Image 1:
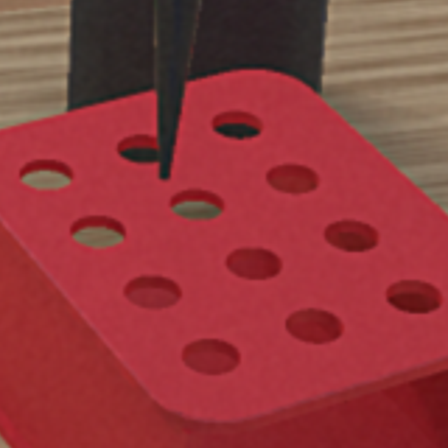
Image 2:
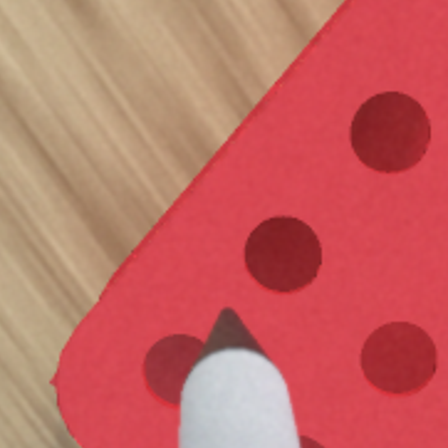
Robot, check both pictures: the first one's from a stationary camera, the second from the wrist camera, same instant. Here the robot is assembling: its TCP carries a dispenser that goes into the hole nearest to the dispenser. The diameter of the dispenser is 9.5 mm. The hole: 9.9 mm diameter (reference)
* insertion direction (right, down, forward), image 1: [-0.04, 0.91, 0.41]
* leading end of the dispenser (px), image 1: [164, 177]
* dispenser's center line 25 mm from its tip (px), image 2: [231, 360]
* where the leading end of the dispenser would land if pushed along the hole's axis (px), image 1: [156, 314]
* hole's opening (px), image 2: [282, 255]
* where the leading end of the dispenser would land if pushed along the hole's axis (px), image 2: [238, 277]
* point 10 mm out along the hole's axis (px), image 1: [155, 242]
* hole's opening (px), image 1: [152, 292]
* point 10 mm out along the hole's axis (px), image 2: [281, 268]

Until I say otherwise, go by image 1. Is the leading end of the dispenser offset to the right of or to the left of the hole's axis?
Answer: right

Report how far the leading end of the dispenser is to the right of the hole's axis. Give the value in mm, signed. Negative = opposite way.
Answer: +0.8
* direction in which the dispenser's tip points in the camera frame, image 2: [-0.03, -0.34, 0.94]
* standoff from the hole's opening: 26.9 mm
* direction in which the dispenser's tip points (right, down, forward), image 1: [-0.06, 0.93, 0.35]

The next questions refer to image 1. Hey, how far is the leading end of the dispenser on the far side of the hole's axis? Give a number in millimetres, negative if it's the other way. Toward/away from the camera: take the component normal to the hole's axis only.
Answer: -6.2

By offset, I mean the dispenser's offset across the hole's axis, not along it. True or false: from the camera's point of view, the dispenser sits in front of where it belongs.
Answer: True

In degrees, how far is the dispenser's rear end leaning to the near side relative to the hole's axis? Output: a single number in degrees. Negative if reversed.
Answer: -4

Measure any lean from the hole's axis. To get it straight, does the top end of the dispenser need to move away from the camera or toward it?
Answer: Toward
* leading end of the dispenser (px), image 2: [227, 315]

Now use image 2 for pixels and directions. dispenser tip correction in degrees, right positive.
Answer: 4

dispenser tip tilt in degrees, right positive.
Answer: -4
